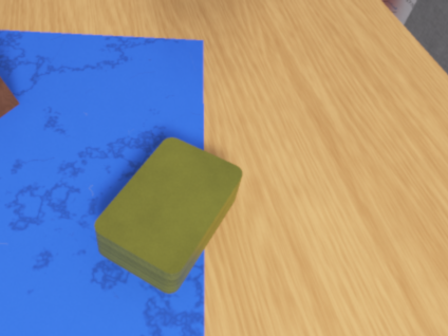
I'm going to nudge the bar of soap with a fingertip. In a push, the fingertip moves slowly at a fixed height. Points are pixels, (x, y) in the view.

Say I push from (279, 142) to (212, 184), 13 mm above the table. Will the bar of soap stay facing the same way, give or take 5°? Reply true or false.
true
